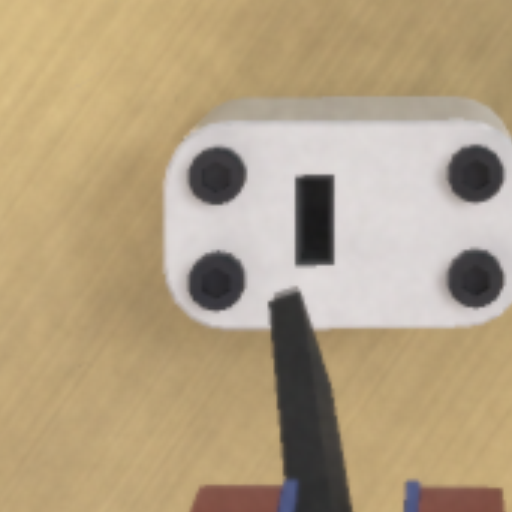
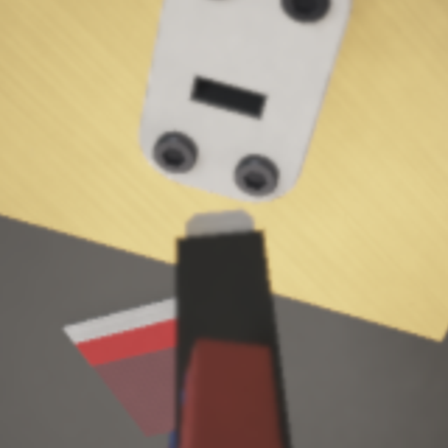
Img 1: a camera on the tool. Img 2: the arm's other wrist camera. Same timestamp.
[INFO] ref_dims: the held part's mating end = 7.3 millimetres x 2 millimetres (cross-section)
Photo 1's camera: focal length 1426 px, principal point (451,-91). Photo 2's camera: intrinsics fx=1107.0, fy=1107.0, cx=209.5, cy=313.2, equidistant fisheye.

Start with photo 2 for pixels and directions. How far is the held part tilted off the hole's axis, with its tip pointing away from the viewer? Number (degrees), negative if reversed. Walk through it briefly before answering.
Tip at (219,216)
10 mm back along its center line: (222,273)
If it were straight, that would be at (198,278)
The difference has a component of 10.3 px toward the viewer
At about 7.41 px/mm, that's 10.3 / 7.41 = 1.4 mm
Its back end leans asin(1.4 / 10) = 8° that way, so its tip points away from the viewer
Answer: +8
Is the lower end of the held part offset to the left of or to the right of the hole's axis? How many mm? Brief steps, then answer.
Tip at (219,216), hole at (228,97)
Gap along the axis ≈ 21.3 mm
Pushed straight in, it lands at (254,109)
Its miss has a component of 28.3 px to the right
Scale that way ≈ 8.31 px/mm
Offset = 28.3 / 8.31 = 3.4 mm
Answer: right, 3.4 mm
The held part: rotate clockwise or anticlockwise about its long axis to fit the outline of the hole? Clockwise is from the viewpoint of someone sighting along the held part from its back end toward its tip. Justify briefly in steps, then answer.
Across its tip, its midline runs from (195,218) to (243,214)
Matched to the hole, that would run from (195,213) to (242,220)
So it's rolled about 17° anticlockwise
Answer: clockwise
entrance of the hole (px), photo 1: (315,220)
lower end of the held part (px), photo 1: (296,314)
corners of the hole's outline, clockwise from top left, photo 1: (299,179), (330,179), (330,261), (299,261)
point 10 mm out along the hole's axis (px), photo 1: (309,243)
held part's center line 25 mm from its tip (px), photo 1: (319,490)
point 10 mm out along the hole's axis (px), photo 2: (211,143)
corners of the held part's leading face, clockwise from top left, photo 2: (194,213), (242,208), (243,220), (195,224)
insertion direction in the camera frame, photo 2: [0.21, -0.68, 0.71]
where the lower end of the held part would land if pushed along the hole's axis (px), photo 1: (309,254)
